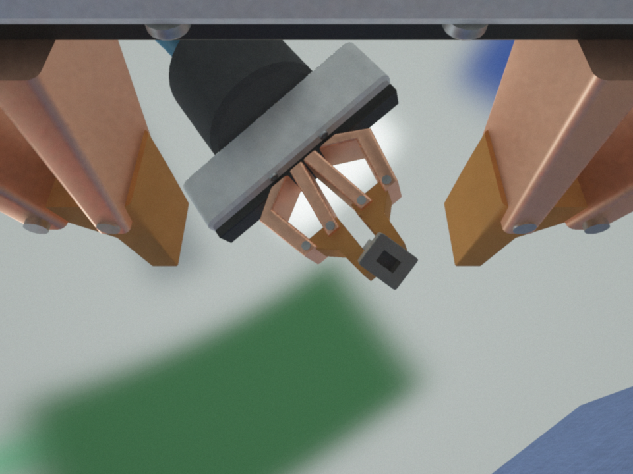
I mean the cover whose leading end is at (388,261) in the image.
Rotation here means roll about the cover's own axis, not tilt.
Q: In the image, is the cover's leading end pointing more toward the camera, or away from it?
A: Toward
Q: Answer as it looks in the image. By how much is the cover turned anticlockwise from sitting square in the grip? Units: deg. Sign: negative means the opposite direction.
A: 15
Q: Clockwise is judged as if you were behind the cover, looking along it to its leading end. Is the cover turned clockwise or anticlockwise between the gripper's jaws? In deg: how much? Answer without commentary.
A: Clockwise, 15°
